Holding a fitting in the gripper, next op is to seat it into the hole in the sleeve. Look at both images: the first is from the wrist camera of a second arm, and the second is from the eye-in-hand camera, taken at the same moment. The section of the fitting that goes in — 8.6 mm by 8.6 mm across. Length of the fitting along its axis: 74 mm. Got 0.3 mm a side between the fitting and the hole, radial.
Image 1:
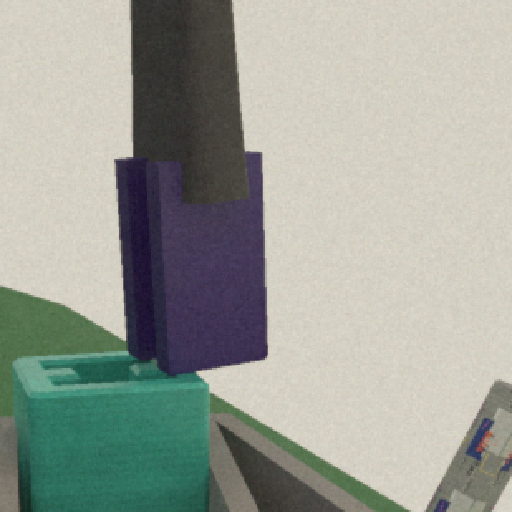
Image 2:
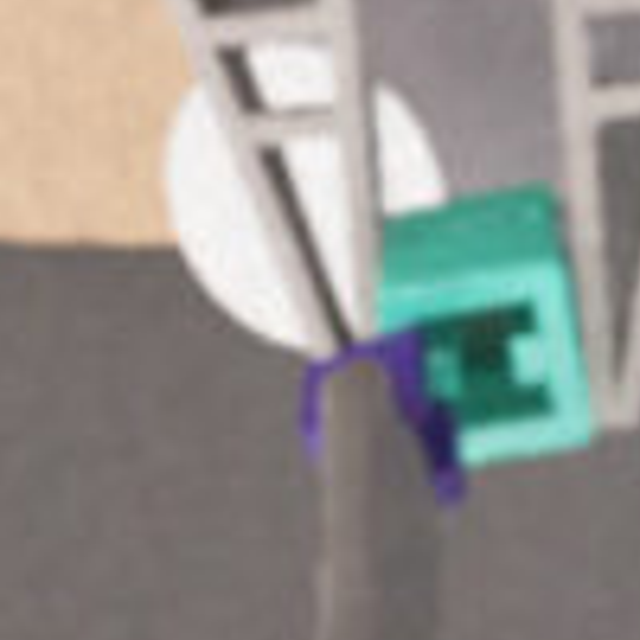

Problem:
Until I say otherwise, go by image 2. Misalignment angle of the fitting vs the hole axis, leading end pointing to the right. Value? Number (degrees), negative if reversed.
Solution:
-3

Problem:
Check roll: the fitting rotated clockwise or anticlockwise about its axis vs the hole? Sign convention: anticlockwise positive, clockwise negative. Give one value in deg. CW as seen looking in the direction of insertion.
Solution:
12

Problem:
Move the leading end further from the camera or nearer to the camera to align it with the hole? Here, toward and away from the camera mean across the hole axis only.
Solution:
nearer

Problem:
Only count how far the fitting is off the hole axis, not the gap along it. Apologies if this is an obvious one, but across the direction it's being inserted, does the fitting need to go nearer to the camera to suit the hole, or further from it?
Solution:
nearer

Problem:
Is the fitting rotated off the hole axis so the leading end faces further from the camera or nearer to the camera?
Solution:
further

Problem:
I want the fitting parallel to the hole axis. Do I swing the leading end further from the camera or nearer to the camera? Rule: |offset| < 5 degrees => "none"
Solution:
none
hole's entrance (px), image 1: [105, 369]
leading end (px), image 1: [195, 357]
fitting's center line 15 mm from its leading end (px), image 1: [187, 172]
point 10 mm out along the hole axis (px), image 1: [102, 245]
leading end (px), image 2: [384, 391]
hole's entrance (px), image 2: [484, 369]
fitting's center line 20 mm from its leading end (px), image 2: [384, 485]
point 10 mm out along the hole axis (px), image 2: [483, 417]
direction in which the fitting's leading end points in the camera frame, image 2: [0.00, -0.20, 0.98]
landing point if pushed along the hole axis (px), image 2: [384, 389]
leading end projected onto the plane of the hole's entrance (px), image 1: [195, 363]
